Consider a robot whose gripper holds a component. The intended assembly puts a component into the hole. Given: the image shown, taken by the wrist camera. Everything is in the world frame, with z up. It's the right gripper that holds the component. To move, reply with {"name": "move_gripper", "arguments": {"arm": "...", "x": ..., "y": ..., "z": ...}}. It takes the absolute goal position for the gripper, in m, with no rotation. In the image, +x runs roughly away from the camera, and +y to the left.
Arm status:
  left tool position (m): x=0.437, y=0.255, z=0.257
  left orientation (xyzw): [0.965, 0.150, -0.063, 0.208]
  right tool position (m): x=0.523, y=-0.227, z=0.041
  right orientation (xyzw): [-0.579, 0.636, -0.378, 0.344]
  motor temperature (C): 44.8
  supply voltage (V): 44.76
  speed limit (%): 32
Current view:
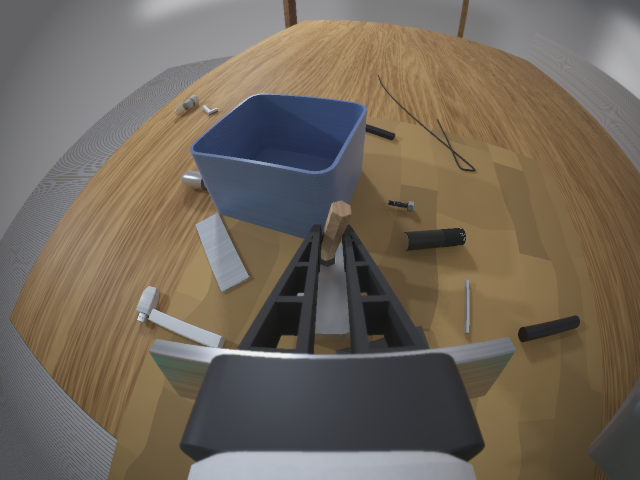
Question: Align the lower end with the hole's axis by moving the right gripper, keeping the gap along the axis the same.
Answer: {"name": "move_gripper", "arguments": {"arm": "right", "x": 0.523, "y": -0.228, "z": 0.041}}
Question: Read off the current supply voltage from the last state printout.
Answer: 44.76 V
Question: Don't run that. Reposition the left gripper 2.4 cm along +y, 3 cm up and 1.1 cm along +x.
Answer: {"name": "move_gripper", "arguments": {"arm": "left", "x": 0.448, "y": 0.279, "z": 0.287}}
